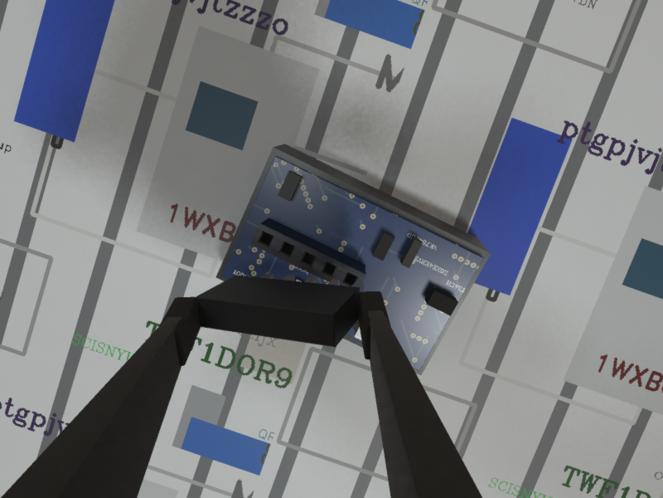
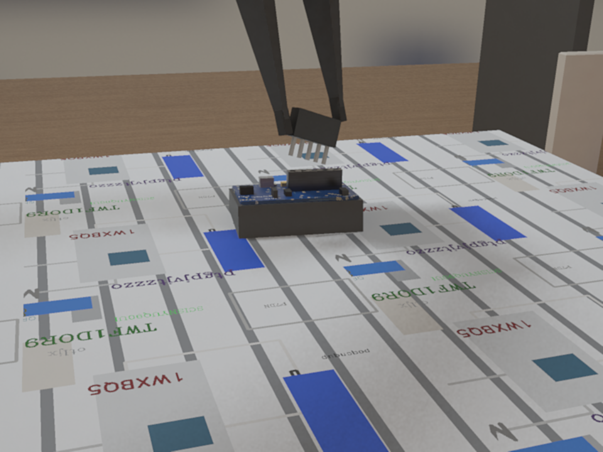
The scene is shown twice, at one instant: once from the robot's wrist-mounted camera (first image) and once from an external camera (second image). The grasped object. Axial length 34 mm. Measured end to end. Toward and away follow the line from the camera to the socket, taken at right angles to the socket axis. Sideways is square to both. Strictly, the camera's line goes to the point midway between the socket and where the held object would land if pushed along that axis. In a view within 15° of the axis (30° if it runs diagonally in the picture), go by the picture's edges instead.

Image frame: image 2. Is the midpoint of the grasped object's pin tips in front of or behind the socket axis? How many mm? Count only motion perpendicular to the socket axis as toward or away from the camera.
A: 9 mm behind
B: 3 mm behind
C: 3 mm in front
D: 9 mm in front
B
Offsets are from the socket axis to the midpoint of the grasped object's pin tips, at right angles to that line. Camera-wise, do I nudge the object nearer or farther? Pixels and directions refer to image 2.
nearer
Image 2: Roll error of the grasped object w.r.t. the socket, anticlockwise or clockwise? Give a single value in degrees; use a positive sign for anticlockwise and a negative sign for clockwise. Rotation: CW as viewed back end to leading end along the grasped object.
27
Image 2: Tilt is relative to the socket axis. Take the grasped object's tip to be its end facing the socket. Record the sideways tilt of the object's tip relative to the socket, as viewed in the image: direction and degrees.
Left, 12°
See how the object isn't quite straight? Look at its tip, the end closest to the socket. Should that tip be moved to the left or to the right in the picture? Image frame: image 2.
Right
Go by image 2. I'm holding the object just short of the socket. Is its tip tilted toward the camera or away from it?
Toward the camera.
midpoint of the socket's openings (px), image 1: [308, 259]
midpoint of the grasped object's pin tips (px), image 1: [313, 280]
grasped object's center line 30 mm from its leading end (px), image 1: [269, 315]
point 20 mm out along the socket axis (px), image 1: [301, 274]
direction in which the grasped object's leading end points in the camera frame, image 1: [0.37, -0.24, 0.90]
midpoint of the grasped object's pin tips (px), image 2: [307, 160]
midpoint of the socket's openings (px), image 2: [314, 169]
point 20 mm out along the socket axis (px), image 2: [314, 142]
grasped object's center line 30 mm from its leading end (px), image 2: [315, 119]
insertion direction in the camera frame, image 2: [0.00, 0.96, 0.27]
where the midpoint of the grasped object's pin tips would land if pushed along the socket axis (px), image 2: [307, 168]
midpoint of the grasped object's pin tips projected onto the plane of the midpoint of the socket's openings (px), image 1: [315, 275]
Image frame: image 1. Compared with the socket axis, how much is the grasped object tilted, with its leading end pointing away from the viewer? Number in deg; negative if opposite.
-10
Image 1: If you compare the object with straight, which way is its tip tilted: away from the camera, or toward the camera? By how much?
Toward the camera, 10 degrees
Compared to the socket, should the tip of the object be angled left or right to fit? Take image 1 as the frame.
Left.
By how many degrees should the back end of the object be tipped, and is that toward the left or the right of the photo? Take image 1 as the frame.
15°, toward the right.
